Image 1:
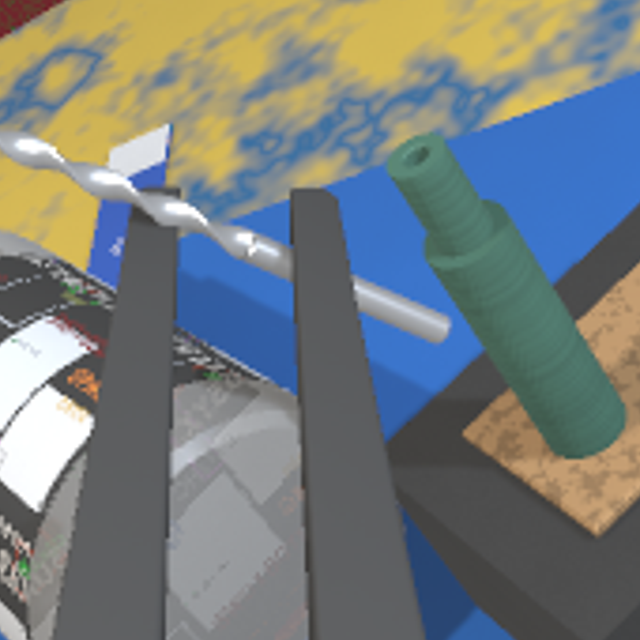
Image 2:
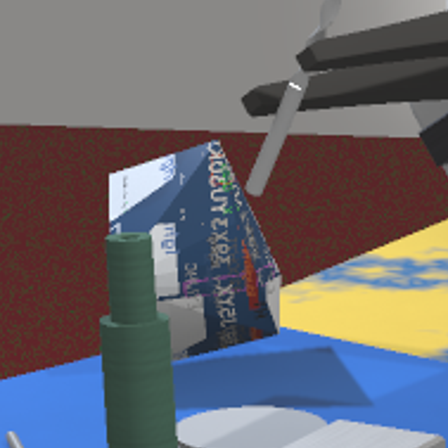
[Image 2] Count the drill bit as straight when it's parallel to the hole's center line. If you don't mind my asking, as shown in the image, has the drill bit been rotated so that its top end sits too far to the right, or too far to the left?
Its top end sits 23° too far to the right.
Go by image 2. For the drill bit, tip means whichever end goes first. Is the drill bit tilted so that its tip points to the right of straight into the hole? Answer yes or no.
no
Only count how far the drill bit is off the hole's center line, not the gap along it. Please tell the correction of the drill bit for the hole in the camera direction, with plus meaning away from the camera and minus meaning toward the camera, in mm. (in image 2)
-27.4 mm
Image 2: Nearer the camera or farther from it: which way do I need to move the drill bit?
Nearer the camera.
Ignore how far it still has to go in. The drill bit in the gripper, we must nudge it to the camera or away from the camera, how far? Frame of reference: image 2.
To the camera, 27.4 mm.
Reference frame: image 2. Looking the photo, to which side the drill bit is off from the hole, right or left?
Right
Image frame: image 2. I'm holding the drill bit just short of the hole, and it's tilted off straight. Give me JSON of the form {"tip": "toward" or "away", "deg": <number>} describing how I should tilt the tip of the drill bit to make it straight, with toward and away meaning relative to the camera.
{"tip": "toward", "deg": 22}
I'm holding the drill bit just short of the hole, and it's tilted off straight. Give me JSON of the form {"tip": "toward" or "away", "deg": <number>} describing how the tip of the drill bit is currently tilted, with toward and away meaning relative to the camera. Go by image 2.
{"tip": "away", "deg": 22}
